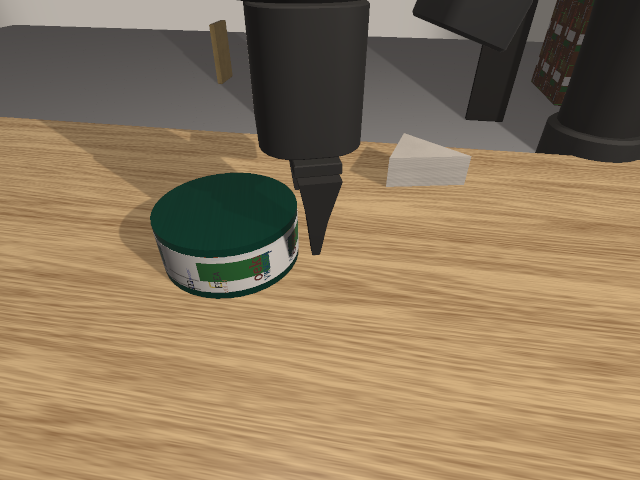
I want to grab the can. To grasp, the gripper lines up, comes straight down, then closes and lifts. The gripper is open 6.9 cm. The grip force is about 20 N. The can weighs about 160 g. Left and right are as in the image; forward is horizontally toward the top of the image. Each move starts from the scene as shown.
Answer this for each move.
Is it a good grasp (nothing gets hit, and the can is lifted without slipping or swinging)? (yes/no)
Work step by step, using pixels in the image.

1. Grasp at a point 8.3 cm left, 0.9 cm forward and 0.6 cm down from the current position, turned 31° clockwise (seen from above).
Open fingertips: (143, 246) and (208, 191)
Their height above the table: 1.6 cm
Way in: clear.
The fingers overlap it by 1.9 cm from their tips.
They only catch its edge, so the first finger pushes it aside.
Answer: no

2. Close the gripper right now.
Open fingertips: (297, 189) and (314, 250)
Their height above the table: 2.2 cm
Way in: clear.
Between the pads: nothing. They close 0.3 cm to the side of it.
Answer: no
